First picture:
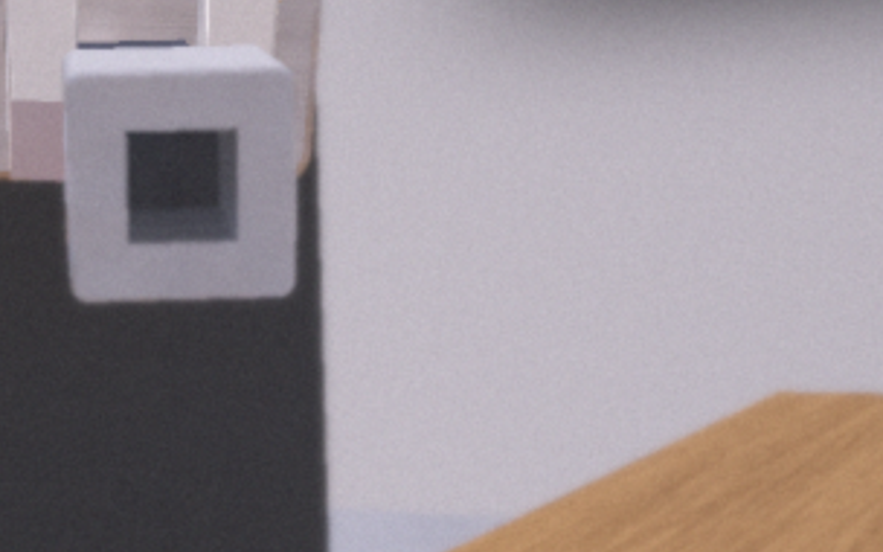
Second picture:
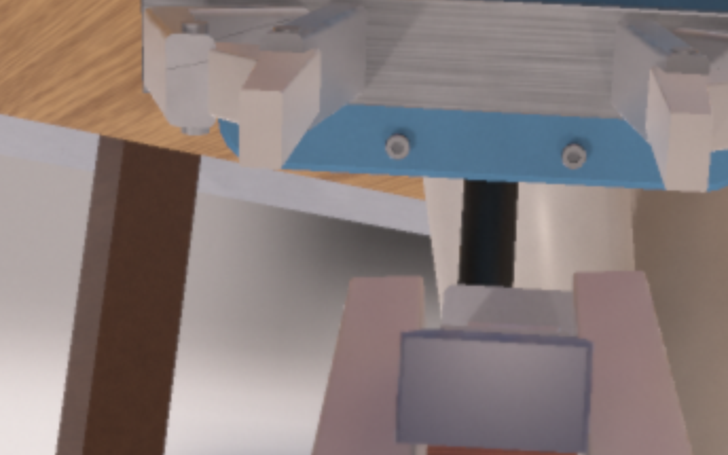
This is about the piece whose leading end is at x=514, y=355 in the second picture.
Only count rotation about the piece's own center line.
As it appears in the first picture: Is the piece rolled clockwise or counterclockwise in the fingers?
counterclockwise

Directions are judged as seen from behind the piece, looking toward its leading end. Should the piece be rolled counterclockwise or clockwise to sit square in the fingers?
counterclockwise

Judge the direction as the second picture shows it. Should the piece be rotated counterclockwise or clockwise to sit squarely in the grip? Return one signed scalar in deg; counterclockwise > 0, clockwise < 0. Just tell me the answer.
+5

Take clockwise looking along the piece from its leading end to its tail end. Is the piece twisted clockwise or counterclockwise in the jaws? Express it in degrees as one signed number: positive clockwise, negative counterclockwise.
-5
